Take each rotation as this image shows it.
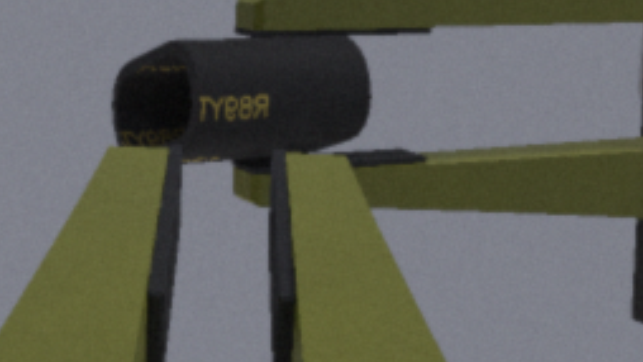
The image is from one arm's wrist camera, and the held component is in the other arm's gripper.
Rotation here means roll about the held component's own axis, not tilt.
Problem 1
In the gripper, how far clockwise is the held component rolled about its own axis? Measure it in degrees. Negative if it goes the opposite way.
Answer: -19
